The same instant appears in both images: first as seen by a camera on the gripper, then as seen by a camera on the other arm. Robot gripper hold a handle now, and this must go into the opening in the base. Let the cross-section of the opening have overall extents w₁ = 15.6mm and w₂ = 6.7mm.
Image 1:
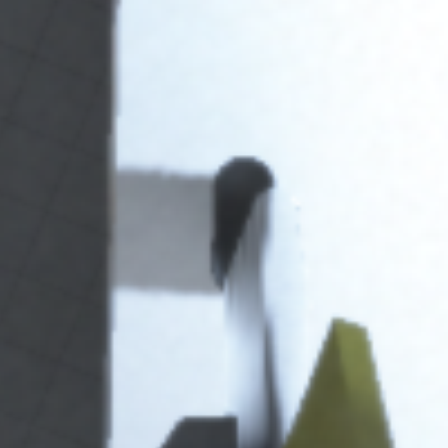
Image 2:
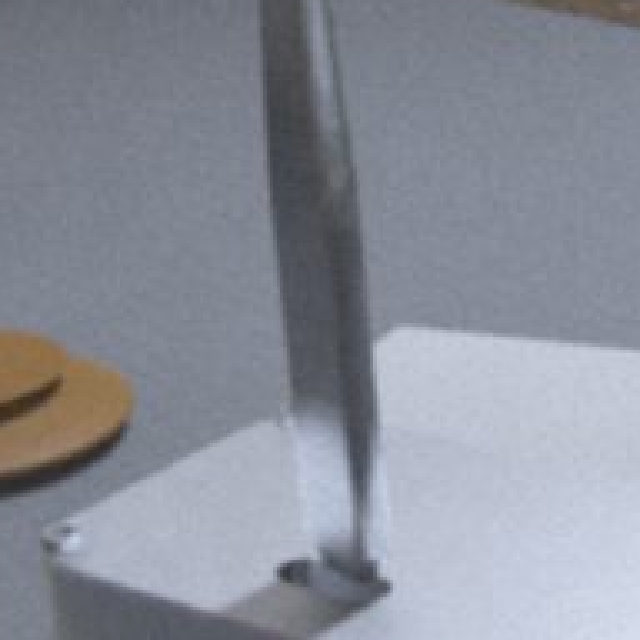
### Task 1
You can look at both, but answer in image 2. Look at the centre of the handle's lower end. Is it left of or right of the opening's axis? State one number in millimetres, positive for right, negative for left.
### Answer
2.2

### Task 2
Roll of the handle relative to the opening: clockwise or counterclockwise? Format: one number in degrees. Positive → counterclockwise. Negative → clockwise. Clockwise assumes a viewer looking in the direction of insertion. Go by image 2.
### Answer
-18

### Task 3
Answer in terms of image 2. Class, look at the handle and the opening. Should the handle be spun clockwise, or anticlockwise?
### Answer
anticlockwise

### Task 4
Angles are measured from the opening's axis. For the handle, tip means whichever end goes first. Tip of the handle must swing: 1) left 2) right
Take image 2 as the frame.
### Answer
1

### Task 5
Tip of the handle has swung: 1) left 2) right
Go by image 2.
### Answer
2
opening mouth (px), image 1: (243, 226)
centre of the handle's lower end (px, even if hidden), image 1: (260, 241)
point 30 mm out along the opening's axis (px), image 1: (251, 302)
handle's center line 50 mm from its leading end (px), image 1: (267, 364)
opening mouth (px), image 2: (332, 579)
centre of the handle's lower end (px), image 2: (351, 571)
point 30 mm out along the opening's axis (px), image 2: (317, 331)
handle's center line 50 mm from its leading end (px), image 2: (308, 138)
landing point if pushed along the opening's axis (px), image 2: (351, 576)
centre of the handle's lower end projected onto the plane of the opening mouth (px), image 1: (259, 239)

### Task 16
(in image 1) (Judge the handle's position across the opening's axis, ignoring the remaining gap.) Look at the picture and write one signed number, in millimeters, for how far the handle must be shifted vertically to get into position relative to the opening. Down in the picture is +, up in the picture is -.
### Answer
-1.4 mm

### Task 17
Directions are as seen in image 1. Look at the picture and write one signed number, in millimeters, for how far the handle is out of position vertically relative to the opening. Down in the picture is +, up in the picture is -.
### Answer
+1.4 mm

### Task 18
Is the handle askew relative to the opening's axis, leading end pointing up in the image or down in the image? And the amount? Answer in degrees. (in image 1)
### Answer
down, 2°

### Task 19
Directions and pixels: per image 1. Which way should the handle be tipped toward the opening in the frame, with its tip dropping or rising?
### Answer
rising
